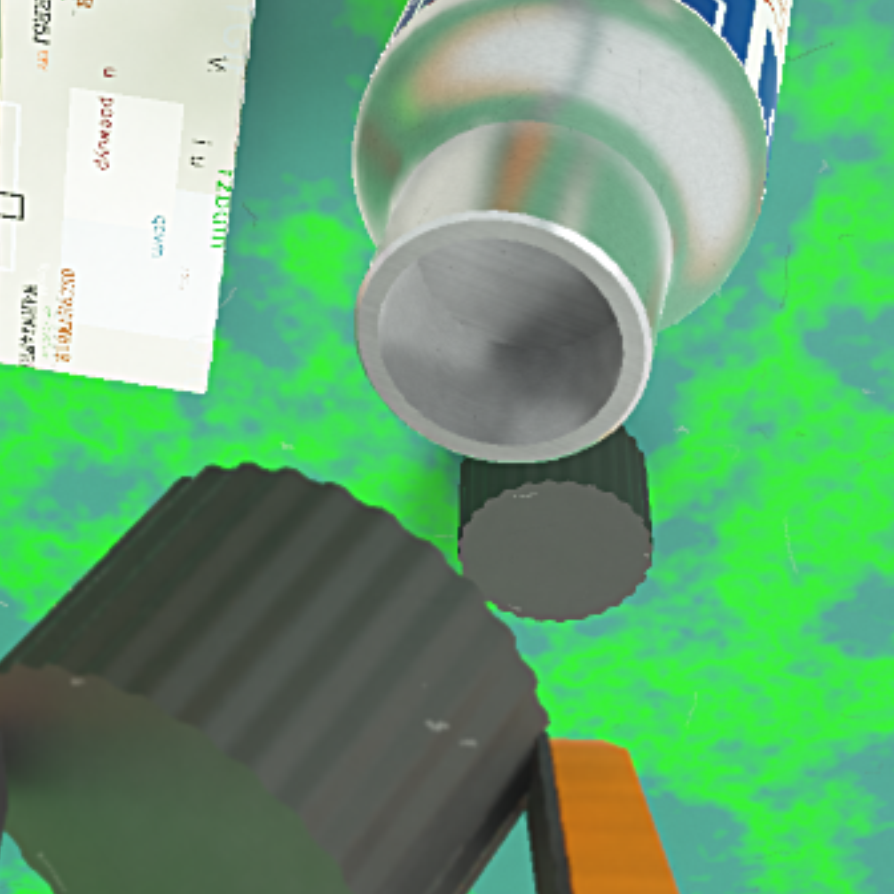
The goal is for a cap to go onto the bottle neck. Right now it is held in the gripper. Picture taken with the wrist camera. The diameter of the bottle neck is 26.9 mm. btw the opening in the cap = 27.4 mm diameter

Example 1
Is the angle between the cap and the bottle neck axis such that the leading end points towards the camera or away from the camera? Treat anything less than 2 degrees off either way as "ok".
towards
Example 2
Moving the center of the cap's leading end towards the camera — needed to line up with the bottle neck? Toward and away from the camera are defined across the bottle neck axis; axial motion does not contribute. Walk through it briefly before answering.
Leading end at (339, 652), bottle neck at (498, 345)
Gap along the axis ≈ 49.6 mm
Pushed straight on, it lands at (471, 275)
Its miss has a component of 58.6 px towards the camera
Scale that way ≈ 9.46 px/mm
Offset = 58.6 / 9.46 = 6.2 mm
Final answer: no
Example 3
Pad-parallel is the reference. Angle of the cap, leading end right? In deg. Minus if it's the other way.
32
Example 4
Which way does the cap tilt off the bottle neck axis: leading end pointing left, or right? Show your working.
Leading end at (339, 652)
20 mm back along its center line: (167, 860)
If it were straight, that would be at (261, 873)
The difference has a component of 95.6 px left
At about 16.35 px/mm, that's 95.6 / 16.35 = 5.8 mm
Its tail end leans asin(5.8 / 20) = 17° that way, so its leading end points right
Final answer: right
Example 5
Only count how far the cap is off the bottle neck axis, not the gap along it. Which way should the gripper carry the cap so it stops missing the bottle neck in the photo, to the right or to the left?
It should carry it to the right.
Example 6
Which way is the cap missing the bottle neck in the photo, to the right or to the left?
It's missing it to the left.
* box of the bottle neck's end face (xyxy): [358, 219, 645, 461]
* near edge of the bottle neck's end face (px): (539, 227)
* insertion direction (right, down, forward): [0.28, -0.59, 0.76]
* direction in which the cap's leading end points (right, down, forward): [0.57, -0.59, 0.58]
